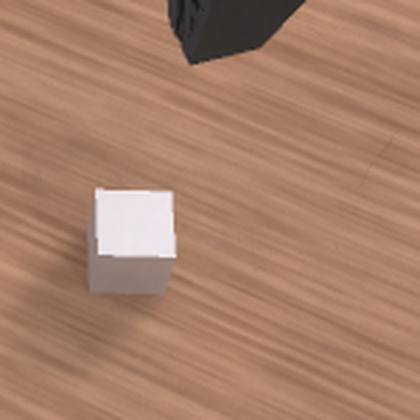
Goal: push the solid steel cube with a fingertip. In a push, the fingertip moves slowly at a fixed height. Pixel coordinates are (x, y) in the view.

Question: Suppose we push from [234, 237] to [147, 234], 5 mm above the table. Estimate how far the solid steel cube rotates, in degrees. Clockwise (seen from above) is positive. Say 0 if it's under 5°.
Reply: -19
